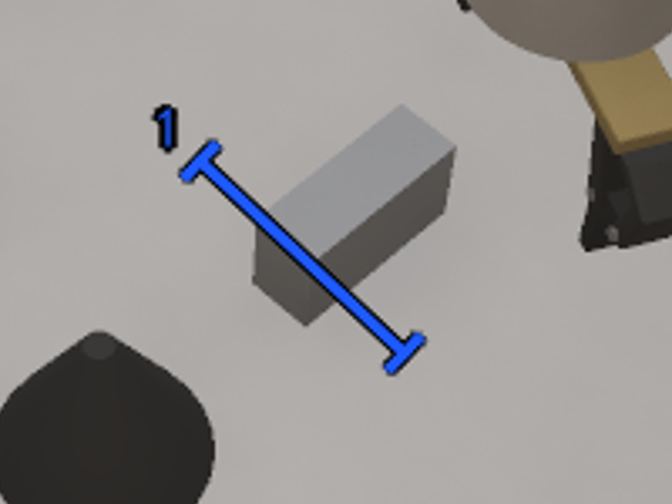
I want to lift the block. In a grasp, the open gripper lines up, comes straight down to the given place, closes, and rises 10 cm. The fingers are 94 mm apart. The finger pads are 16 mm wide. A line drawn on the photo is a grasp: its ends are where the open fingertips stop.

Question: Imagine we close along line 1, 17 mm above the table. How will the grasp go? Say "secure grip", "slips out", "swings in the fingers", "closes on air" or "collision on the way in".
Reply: secure grip
